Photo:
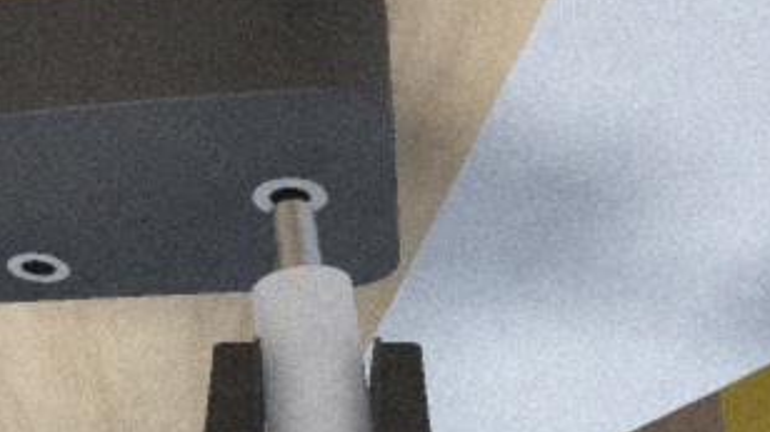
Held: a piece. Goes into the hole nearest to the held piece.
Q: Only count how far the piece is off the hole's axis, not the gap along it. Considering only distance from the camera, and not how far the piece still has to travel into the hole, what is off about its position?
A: It is too close to the camera
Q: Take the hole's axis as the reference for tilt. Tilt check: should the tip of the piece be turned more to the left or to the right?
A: right
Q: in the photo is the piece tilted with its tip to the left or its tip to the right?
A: left
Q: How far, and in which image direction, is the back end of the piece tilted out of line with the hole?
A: 7.6° to the right
